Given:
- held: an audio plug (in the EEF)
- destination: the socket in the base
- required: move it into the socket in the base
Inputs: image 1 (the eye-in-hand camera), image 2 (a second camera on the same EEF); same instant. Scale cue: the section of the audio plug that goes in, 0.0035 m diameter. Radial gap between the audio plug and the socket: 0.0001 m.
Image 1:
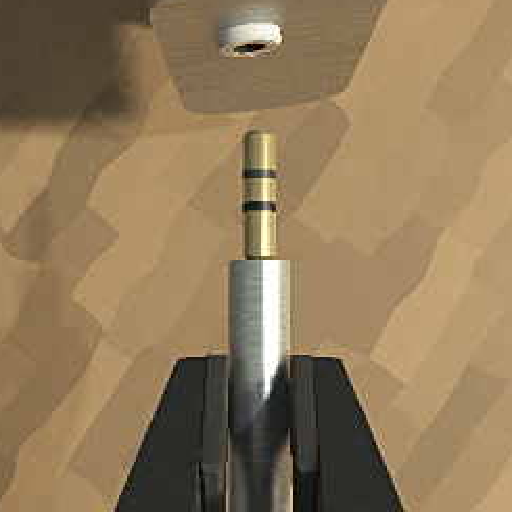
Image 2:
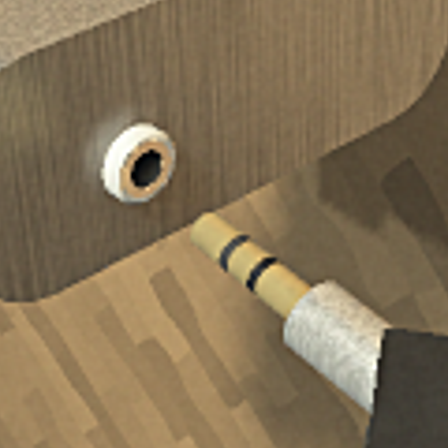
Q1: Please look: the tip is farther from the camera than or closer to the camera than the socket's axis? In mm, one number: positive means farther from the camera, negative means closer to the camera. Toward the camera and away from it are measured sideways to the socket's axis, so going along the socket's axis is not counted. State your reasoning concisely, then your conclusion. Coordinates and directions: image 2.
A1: Image 2: tip at [202, 225], socket at [146, 169]
Image 1: tip at [259, 132], socket at [249, 48]
Let g be the gap along the axis, d the offset away from image 2's camera, and s the offset downward in image 2
s ≈ 1.6 mm
In image 2 it looks 6.5 mm out along the axis: 0.75 g + 0.66 d = 6.5
In image 1 it looks -0.1 mm across the axis (right is positive): -0.76 d - 0.65 s = -0.1
Solving: g = 9.8 mm, d = -1.2 mm
Final answer: -1.2
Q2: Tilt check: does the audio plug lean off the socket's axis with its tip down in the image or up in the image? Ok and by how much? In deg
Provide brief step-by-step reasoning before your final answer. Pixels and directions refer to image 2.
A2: Tip at [202, 225]
20 mm back along its center line: [363, 355]
If it were straight, that would be at [367, 331]
The difference has a component of 22.9 px down in the image
At about 12.18 px/mm, that's 22.9 / 12.18 = 1.9 mm
Its rear end leans asin(1.9 / 20) = 5° that way, so its tip points up in the image
Final answer: 5° up
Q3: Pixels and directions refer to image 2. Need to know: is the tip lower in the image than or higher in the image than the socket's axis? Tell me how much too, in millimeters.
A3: 1.6 mm lower
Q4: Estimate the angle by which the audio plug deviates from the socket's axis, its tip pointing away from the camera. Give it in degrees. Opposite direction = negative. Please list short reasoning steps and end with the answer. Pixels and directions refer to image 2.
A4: If it were straight, the audio plug would be seen about 51° from end-on
It's seen about 57° from end-on
Its rear end leans 57 - 51 = 6° farther from the camera, so its tip points closer to the camera
Final answer: -6
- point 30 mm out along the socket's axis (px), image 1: [283, 317]
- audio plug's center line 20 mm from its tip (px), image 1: [259, 317]
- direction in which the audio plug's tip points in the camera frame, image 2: [-0.73, -0.58, 0.36]
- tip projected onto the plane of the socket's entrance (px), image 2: [129, 179]
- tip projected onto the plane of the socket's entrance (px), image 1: [247, 43]
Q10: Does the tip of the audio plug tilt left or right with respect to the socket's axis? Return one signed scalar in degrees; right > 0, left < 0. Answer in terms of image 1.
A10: 7
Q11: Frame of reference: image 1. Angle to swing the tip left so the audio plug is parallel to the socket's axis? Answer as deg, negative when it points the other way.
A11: 7
